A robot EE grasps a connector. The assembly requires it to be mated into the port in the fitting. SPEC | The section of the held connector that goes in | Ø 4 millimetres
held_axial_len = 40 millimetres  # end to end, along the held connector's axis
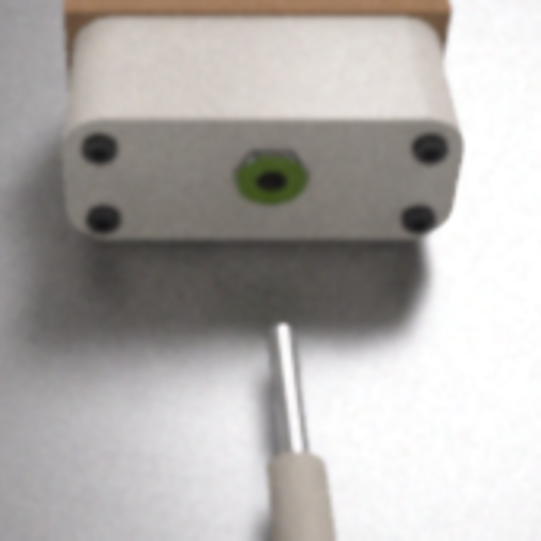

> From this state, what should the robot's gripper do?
Tilt the connector's back end 2° left, pivoting on its tip. Shift the connector 11.4 mm towards the camera. Then guide it straight in.
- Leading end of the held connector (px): (280, 329)
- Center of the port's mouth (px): (271, 181)
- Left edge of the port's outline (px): (255, 182)
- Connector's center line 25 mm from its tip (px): (304, 529)
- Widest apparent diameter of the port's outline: 33 px
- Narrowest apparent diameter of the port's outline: 22 px
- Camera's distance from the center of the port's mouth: 16.9 cm
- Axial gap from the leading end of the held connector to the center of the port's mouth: 15.5 mm
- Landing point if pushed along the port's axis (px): (272, 232)
